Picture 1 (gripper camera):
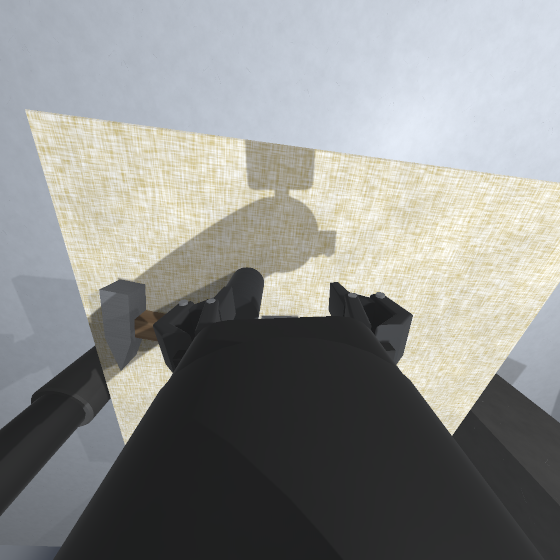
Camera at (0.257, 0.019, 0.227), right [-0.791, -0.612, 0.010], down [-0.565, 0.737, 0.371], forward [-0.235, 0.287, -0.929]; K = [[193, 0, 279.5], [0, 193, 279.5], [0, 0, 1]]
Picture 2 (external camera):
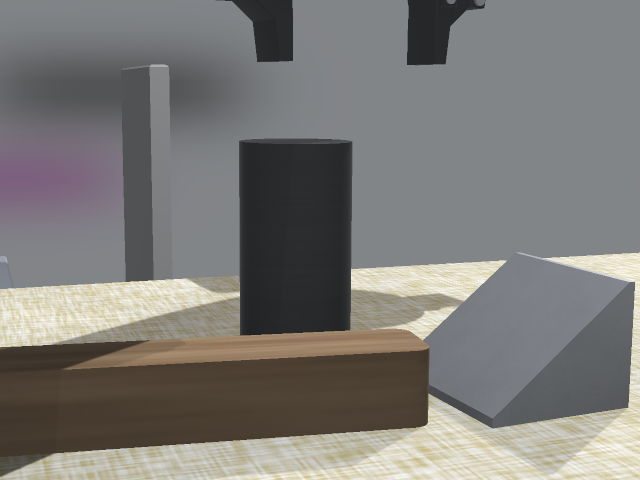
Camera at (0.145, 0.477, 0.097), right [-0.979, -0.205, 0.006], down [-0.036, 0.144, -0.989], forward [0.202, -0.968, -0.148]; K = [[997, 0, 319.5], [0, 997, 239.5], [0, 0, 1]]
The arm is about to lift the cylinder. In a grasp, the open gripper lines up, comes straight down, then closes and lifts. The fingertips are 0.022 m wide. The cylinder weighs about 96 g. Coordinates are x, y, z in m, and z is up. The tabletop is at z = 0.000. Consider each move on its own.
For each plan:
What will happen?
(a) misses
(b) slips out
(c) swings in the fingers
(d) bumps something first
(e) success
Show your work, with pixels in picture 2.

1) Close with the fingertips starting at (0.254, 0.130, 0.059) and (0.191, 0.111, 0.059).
Open fingertips: (222, 193) and (401, 192)
Their height above the table: 0.059 m
Way in: clear.
The fingers overlap it by 0.019 m from their tips.
Width at the pads: 0.042 m
Once gripped, the pads press on it head-on.
Weight: about 96 g
Center of mass: (295, 245), 0.005 m horizontally from the middle of where it's gripped
The pads can hold that.
Answer: e

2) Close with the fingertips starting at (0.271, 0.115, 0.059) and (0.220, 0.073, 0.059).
Open fingertips: (191, 188) and (342, 181)
Their height above the table: 0.059 m
Way in: clear.
The fingers overlap it by 0.019 m from their tips.
They meet a corner or a slope.
That's too steep for friction to hold.
Answer: b

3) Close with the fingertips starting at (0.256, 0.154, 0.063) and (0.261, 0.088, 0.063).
Open fingertips: (194, 190) and (235, 174)
Their height above the table: 0.063 m
Way in: clear.
The fingers overlap it by 0.016 m from their tips.
They meet a corner or a slope.
That's too steep for friction to hold.
Answer: b

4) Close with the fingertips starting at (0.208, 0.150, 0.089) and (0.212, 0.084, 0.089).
Open fingertips: (337, 113) and (357, 109)
Their height above the table: 0.089 m
Way in: clear.
Between the pads: nothing. They close 0.011 m short of it.
Answer: a

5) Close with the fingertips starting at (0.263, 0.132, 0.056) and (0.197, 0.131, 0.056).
Open fingertips: (195, 201) and (375, 206)
Their height above the table: 0.056 m
Way in: clear.
The fingers overlap it by 0.022 m from their tips.
Width at the pads: 0.040 m
Once gripped, the pads press on it about 10° from head-on.
Weight: about 96 g
Center of mass: (295, 245), 0.013 m horizontally from the middle of where it's gripped
The pads can hold that.
Answer: e

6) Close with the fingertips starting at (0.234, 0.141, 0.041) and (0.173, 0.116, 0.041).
Open fingertips: (266, 249) and (446, 245)
Their height above the table: 0.041 m
Way in: a finger hits the cylinder at (261, 144).
Answer: d
